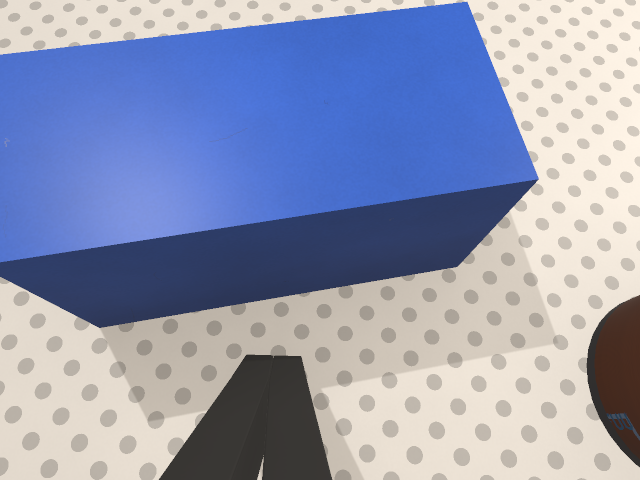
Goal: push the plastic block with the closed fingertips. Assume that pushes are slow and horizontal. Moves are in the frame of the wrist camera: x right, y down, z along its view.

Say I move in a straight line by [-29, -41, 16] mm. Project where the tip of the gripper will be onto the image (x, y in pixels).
[193, 253]

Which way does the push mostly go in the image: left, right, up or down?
up

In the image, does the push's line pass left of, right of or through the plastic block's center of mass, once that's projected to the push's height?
Left of it

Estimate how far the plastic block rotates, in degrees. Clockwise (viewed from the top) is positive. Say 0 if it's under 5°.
22

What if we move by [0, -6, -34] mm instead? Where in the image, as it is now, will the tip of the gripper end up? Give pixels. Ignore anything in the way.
[259, 401]
